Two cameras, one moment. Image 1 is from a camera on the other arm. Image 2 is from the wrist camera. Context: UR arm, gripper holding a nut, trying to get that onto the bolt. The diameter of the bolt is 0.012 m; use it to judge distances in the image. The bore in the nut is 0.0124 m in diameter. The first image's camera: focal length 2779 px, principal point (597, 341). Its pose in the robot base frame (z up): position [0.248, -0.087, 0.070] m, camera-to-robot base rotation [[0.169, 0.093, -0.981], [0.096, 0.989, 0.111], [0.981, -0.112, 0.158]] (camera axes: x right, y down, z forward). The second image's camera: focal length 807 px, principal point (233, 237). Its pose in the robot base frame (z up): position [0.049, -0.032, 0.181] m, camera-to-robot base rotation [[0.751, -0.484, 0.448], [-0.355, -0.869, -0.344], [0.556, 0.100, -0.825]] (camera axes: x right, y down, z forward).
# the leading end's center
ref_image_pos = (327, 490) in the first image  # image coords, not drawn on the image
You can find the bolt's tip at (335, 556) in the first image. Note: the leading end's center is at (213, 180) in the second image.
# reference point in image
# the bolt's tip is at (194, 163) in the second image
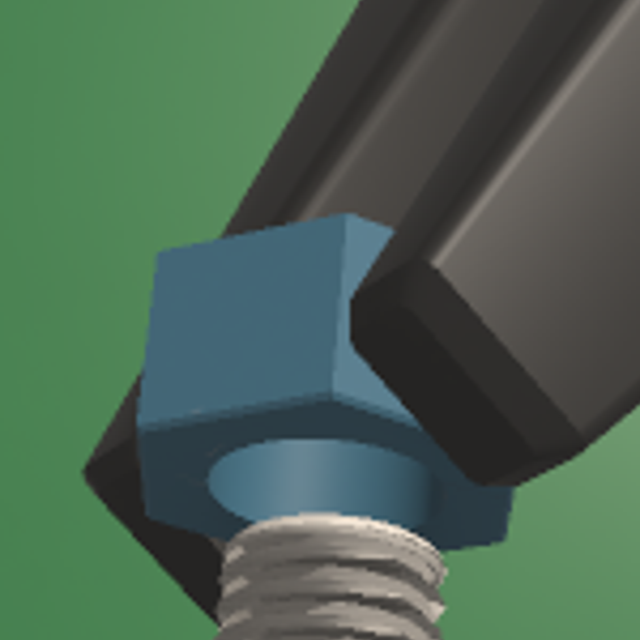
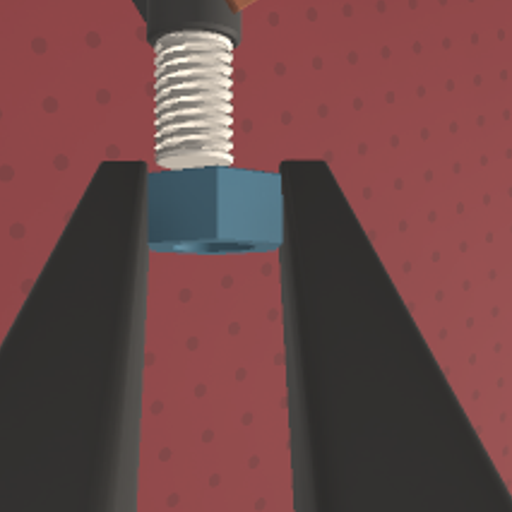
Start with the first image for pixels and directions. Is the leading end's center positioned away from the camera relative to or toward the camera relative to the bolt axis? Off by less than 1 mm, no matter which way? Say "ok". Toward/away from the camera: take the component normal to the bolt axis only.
Toward

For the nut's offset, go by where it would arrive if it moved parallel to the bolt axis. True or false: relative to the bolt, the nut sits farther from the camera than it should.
False

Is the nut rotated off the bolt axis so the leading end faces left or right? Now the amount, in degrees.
0°

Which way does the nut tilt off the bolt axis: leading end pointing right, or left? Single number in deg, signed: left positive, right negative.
0

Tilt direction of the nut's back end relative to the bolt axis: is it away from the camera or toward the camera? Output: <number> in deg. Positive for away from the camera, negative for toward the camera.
0

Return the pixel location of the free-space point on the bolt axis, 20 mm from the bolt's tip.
(362, 225)

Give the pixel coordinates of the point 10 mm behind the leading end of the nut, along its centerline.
(342, 319)

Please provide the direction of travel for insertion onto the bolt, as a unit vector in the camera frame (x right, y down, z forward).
[-0.03, 0.89, -0.46]

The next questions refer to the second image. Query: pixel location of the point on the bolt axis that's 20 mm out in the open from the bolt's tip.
(194, 298)

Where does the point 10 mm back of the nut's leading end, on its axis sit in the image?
(214, 246)

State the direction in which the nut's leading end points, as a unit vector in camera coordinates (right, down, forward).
[-0.01, -0.99, 0.12]

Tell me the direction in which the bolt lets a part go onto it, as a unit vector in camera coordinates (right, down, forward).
[-0.01, -0.99, 0.12]

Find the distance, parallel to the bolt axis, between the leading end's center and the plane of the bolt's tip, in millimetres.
2.1 mm

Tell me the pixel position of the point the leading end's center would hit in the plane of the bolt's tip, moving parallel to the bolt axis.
(213, 166)

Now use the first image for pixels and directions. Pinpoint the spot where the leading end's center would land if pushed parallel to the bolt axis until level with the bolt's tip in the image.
(324, 526)
